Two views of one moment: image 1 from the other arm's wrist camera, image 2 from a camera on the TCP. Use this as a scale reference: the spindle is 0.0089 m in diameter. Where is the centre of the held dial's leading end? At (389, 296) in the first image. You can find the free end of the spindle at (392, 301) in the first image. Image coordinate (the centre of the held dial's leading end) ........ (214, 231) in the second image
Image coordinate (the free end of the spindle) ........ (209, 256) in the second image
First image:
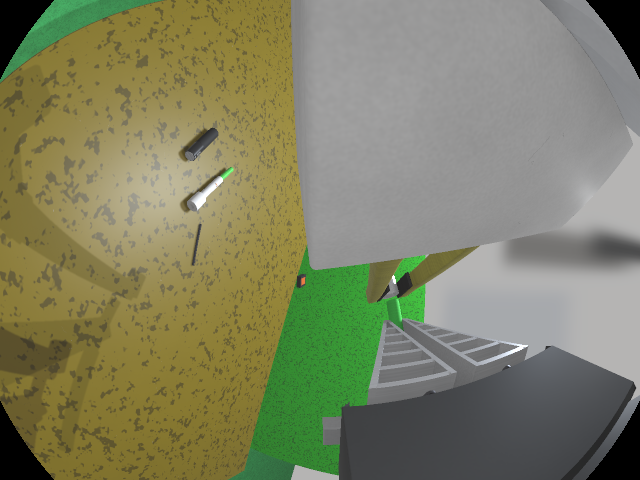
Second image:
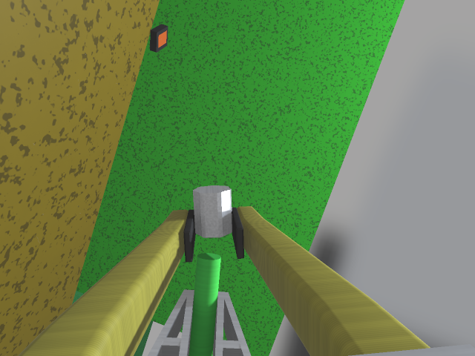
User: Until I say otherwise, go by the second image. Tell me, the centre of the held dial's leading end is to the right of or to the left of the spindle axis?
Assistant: Right

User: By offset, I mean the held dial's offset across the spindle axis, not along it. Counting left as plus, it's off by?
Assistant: -1.1 mm

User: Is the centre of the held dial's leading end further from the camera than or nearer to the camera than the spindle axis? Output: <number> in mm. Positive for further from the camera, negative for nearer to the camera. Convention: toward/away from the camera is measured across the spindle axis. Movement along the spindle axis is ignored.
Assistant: +7.6

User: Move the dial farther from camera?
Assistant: No

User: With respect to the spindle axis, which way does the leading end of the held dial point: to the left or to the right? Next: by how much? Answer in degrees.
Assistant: 7° right

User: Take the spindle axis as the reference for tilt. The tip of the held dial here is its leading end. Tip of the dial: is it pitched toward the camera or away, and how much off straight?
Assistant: Away, 8°

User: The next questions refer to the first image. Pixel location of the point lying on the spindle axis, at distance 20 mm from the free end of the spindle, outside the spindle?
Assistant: (388, 277)

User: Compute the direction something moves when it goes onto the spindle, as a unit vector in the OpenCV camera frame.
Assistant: [0.01, 0.78, -0.63]

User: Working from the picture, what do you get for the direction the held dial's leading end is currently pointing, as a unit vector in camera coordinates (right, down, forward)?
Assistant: [0.14, 0.85, -0.51]

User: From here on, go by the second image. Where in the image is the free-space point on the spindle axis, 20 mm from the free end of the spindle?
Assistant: (213, 203)

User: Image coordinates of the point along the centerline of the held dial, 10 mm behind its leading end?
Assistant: (213, 207)

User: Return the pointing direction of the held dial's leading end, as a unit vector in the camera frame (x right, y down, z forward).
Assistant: [0.03, 0.98, 0.17]

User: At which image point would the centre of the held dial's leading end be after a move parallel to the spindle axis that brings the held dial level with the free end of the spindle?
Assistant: (212, 251)

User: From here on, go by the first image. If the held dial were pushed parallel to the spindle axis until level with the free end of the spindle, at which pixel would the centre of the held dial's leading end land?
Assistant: (391, 305)

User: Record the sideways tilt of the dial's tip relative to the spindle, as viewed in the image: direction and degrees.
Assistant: Right, 4°

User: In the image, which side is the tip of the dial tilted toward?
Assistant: Right

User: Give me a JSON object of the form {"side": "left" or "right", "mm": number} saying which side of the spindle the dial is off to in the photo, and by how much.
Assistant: {"side": "left", "mm": 1.4}

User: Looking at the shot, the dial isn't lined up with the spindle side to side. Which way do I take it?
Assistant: Right
